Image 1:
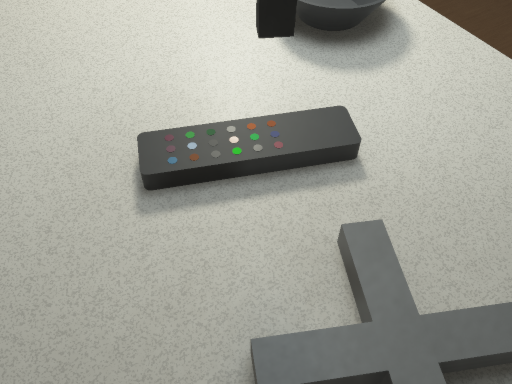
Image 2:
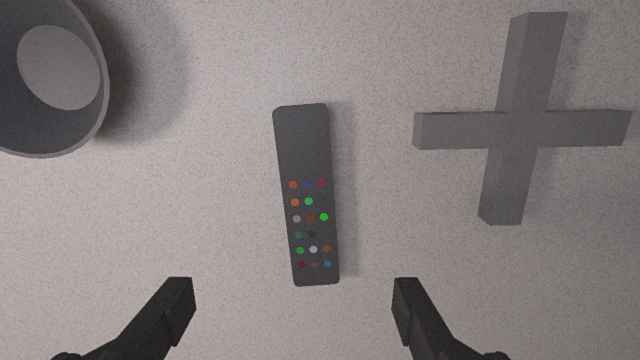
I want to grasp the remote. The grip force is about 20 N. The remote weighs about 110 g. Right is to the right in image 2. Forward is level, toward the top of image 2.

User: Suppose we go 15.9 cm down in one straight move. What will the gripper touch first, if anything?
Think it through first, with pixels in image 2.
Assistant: Path of the gripper's tip: [294, 293] to [306, 182]
Height above the table: 13.9 cm to -2.0 cm
After 13.9 cm, a finger hits the table at [357, 181].
Answer: The table
